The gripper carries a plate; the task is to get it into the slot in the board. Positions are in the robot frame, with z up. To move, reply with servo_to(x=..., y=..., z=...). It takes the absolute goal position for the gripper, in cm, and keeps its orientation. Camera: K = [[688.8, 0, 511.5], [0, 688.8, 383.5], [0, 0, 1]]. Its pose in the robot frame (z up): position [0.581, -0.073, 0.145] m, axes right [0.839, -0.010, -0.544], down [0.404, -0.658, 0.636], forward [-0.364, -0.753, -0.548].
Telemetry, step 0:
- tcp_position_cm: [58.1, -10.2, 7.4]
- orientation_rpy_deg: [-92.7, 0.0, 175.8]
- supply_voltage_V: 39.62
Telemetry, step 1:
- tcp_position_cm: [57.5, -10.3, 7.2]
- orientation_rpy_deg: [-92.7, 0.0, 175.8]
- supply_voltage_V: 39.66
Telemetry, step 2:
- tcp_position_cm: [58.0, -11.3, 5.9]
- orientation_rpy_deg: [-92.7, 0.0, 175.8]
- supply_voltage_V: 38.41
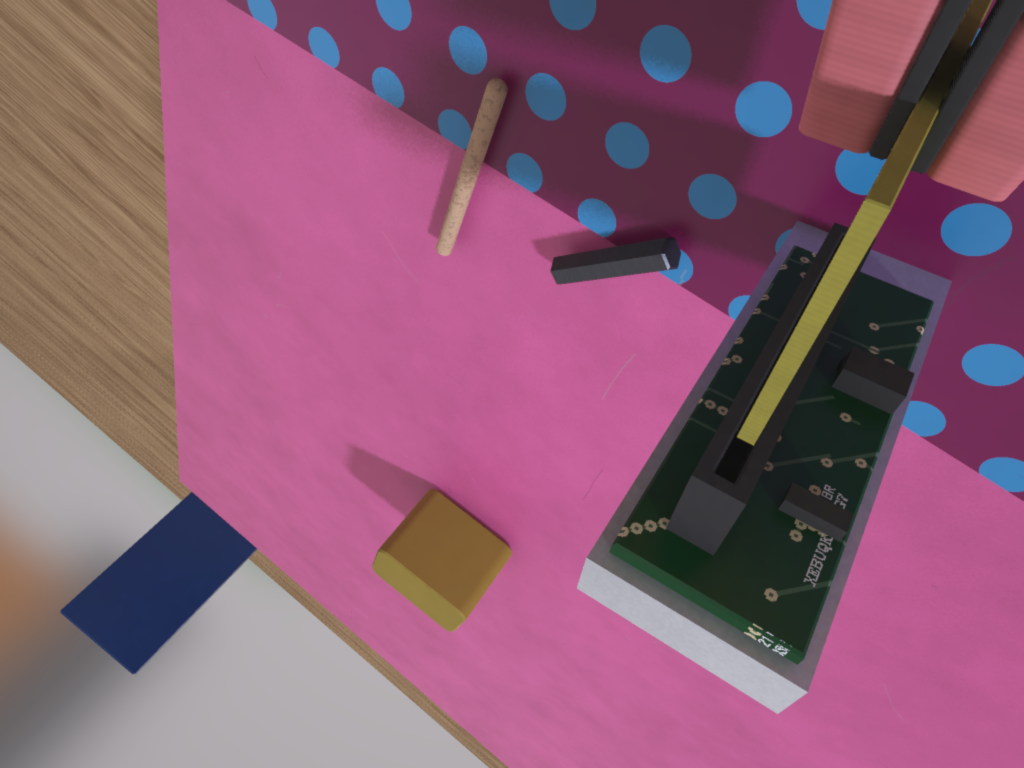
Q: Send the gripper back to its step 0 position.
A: servo_to(x=58.1, y=-10.2, z=7.4)
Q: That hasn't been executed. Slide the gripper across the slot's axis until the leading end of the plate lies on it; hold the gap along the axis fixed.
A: servo_to(x=58.0, y=-11.3, z=5.9)
